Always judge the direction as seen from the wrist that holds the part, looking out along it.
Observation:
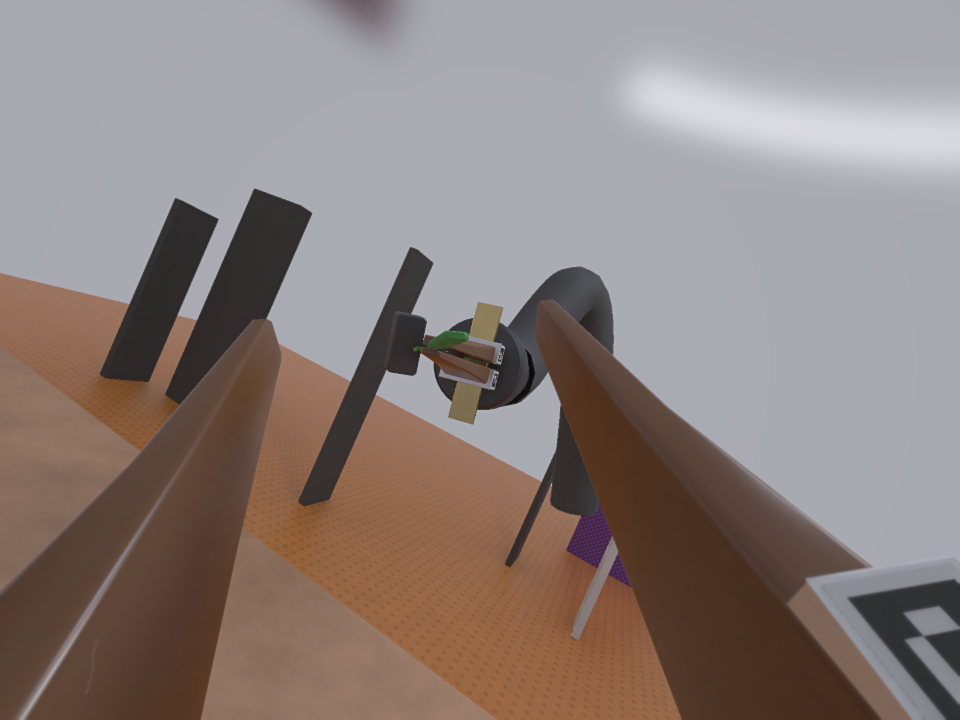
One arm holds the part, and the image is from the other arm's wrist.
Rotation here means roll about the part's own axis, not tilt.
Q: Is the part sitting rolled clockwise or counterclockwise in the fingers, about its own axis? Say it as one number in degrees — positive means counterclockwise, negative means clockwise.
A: -10
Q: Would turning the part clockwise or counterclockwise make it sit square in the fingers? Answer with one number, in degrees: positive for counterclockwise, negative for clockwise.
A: 10
